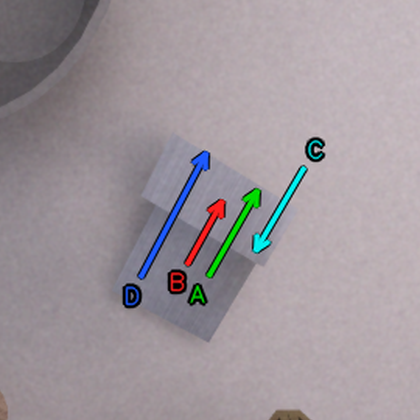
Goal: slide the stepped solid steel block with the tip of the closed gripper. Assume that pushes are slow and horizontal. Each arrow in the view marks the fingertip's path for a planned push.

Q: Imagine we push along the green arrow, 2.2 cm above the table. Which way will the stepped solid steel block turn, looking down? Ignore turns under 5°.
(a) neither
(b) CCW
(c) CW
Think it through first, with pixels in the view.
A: The push goes from (209, 275) to (257, 191).
In the view, it goes mostly up.
The center of mass is at (211, 225).
The push's line passes right of the center of mass.
Pushing up, right of the center of mass, turns it counterclockwise.
Answer: b
